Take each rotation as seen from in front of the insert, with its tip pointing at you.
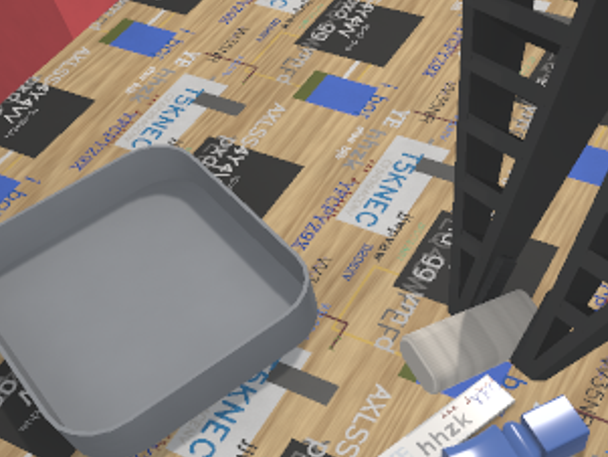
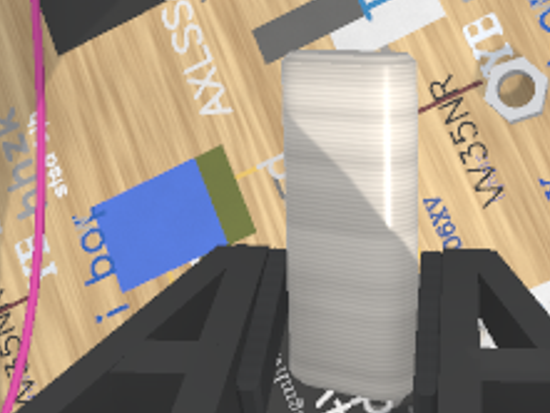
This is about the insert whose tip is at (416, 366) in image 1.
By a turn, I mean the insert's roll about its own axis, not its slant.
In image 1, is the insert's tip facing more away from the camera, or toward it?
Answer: toward

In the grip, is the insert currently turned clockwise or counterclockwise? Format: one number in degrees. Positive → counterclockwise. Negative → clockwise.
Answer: -23.3

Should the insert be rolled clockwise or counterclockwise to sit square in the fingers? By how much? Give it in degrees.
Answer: counterclockwise, 23.3°
